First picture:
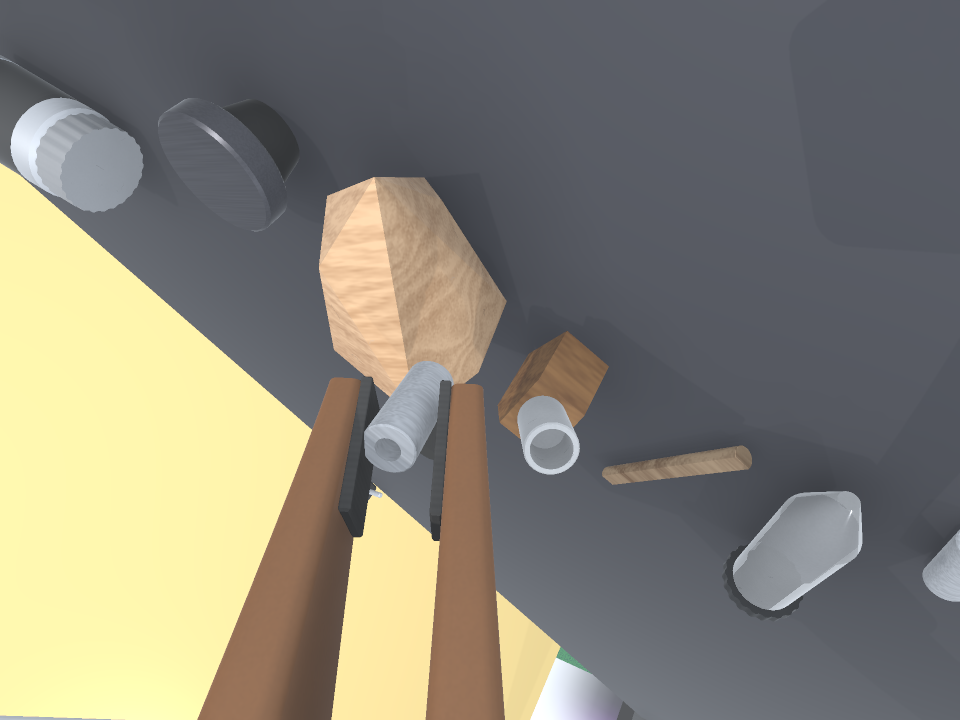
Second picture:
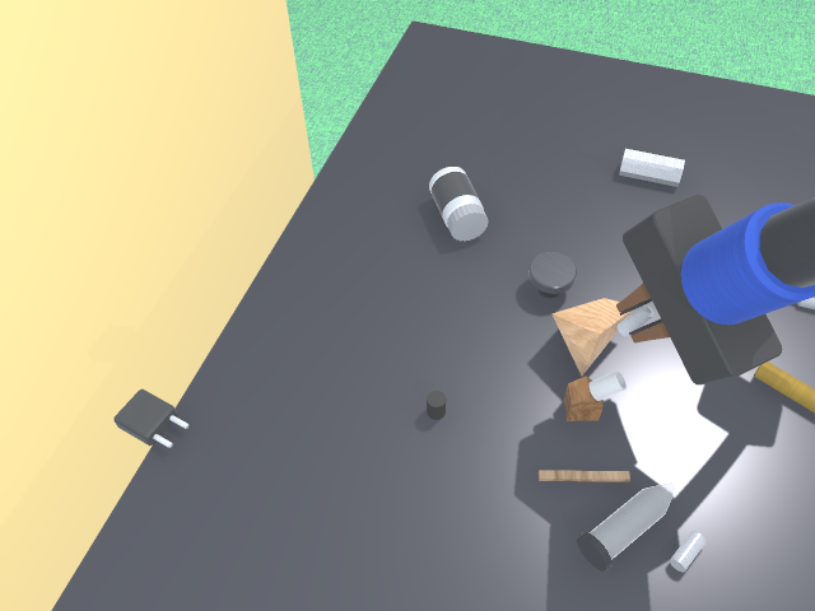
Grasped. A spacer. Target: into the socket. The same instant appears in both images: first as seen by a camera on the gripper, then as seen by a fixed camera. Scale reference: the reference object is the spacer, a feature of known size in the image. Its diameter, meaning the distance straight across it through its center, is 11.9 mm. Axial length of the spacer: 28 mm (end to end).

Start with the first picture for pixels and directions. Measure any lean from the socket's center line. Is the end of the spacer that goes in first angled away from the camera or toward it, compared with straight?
toward
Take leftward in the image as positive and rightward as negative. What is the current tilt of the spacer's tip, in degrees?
-14°
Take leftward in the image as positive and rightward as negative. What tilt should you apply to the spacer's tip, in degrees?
14°
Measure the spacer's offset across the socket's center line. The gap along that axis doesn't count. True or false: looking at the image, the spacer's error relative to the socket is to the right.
False
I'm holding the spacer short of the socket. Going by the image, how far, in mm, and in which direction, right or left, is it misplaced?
30.0 mm, left
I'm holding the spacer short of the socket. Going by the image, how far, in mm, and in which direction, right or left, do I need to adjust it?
30.0 mm, right
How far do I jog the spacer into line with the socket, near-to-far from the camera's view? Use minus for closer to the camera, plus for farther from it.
+25.6 mm
